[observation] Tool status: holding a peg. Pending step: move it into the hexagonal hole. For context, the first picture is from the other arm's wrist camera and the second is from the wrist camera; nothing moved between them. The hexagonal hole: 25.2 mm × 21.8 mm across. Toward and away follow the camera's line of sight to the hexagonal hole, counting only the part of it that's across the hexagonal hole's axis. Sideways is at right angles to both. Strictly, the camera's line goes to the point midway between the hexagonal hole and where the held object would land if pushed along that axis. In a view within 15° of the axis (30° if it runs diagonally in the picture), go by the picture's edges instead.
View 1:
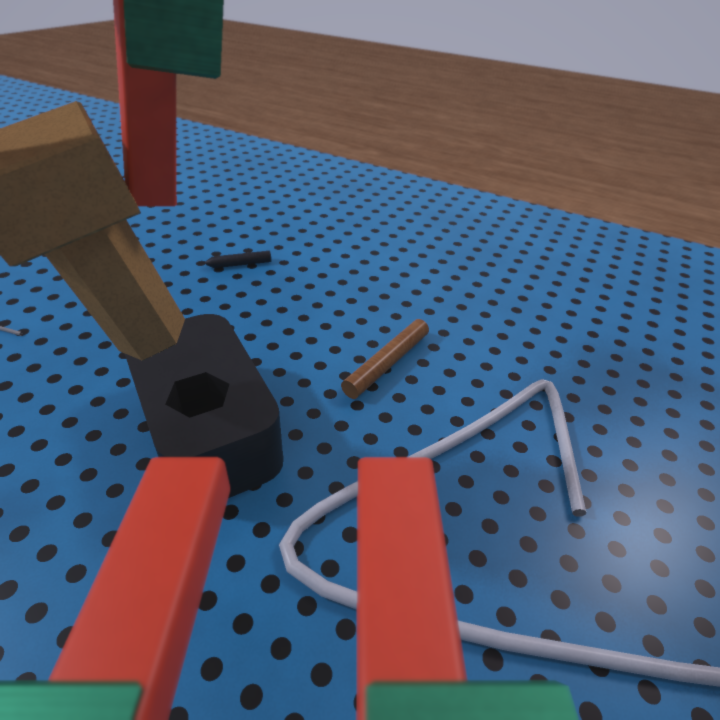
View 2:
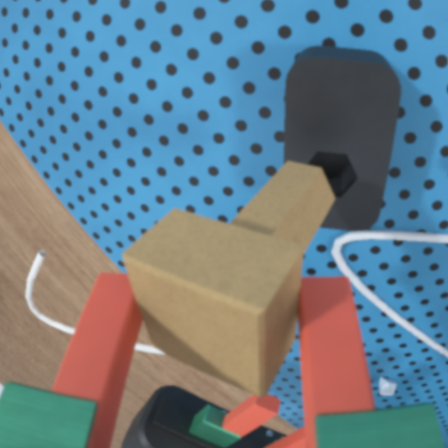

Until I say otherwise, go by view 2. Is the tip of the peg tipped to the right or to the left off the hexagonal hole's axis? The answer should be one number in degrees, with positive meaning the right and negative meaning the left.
14

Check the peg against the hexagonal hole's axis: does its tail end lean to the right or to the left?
left

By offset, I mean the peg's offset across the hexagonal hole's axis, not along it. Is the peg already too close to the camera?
Yes

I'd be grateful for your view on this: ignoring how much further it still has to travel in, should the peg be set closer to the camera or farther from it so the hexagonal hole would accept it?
farther
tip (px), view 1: (153, 336)
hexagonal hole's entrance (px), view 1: (198, 393)
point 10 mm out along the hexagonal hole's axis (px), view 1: (193, 375)
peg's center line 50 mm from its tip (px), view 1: (70, 212)
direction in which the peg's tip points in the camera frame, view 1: [0.18, 0.67, 0.72]
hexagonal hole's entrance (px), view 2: (329, 175)
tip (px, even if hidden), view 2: (303, 190)
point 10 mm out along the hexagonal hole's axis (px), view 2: (328, 186)
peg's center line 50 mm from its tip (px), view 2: (237, 278)
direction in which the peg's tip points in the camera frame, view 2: [0.42, -0.50, 0.76]
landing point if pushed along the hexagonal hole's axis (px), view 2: (309, 157)
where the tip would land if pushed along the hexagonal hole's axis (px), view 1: (168, 389)
